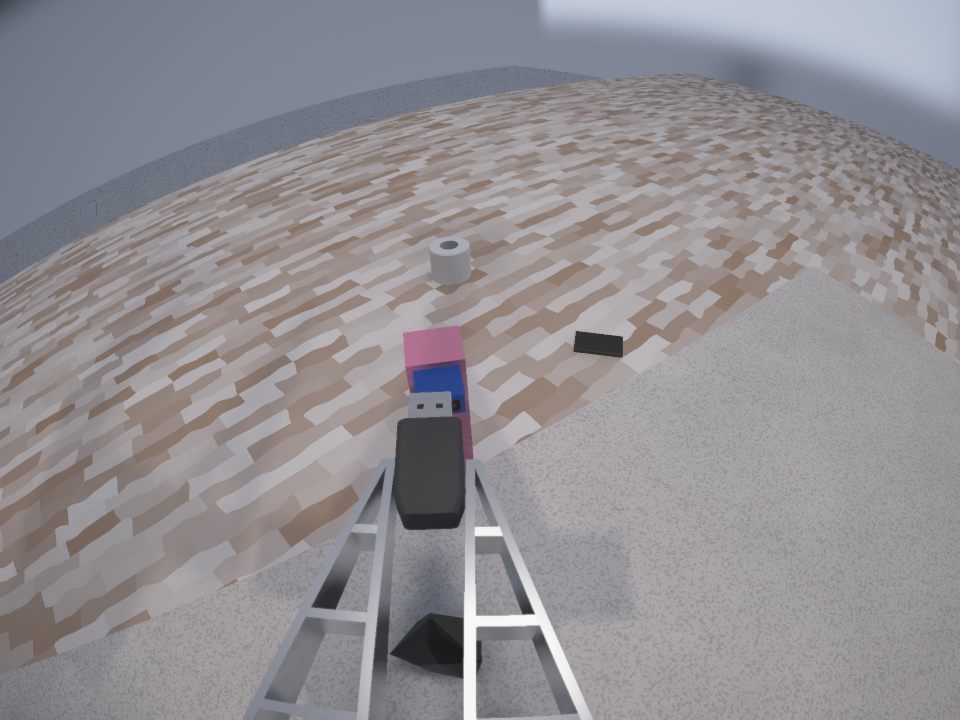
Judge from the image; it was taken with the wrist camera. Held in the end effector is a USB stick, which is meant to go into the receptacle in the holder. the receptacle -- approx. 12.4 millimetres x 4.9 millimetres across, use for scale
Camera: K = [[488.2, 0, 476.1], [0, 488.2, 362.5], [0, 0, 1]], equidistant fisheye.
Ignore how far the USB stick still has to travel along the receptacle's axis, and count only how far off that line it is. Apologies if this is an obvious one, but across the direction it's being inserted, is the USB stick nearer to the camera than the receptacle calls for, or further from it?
nearer
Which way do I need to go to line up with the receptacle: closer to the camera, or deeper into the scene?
Deeper into the scene.
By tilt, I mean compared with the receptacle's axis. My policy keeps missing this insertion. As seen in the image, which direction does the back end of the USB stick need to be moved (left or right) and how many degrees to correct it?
Right, 5 degrees
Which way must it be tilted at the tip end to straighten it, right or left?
left
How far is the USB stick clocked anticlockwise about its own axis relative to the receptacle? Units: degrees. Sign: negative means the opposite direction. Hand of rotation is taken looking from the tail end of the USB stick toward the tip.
-3
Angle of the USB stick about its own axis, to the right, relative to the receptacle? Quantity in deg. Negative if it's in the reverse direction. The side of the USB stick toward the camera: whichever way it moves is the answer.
3
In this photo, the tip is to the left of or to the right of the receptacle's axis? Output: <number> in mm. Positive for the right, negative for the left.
-3
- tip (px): [430, 397]
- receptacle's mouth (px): [441, 407]
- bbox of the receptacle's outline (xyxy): [421, 399, 461, 415]
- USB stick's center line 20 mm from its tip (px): [430, 452]
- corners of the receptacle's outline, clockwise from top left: [421, 404], [460, 399], [461, 410], [423, 415]
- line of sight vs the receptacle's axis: 46 degrees
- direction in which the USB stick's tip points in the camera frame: [-0.06, -0.66, 0.75]
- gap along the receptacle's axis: 8 mm
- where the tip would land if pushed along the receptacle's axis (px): [428, 378]
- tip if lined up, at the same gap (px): [444, 426]
